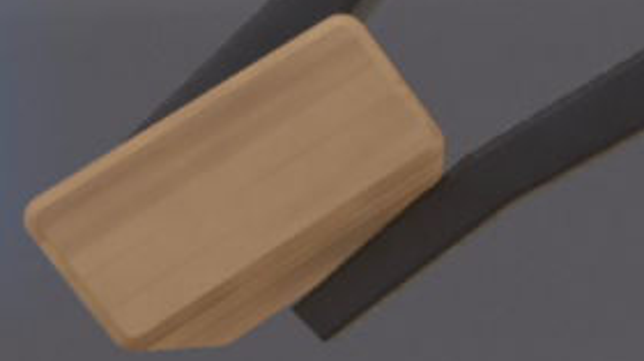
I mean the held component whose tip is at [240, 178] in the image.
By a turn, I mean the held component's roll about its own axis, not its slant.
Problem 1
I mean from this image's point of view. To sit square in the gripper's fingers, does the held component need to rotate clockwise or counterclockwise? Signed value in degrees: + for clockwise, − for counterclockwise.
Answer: -8

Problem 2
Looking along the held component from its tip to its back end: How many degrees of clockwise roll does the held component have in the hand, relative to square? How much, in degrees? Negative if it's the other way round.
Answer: +8

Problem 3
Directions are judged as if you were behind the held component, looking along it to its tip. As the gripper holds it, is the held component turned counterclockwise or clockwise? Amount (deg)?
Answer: 8 degrees counterclockwise
